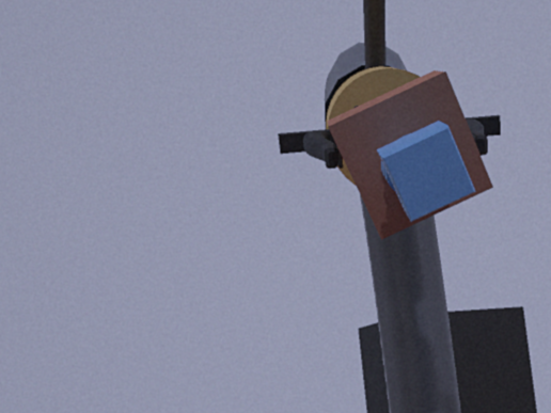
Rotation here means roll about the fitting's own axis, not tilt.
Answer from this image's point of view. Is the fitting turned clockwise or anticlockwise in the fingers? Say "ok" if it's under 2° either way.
Anticlockwise
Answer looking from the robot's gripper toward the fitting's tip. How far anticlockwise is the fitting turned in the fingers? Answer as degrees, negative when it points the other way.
-20
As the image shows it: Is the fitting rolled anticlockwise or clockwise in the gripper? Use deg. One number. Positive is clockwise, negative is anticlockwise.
-20
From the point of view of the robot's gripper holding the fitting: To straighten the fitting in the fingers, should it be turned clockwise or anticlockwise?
Anticlockwise
